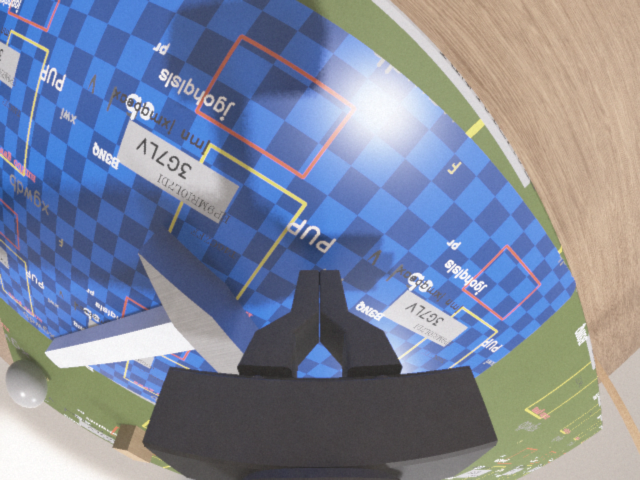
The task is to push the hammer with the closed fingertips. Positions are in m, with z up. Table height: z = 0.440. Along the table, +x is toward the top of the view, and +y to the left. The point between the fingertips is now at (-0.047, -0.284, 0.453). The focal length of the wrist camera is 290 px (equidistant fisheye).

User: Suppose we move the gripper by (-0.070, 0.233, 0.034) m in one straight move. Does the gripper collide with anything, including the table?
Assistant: Yes
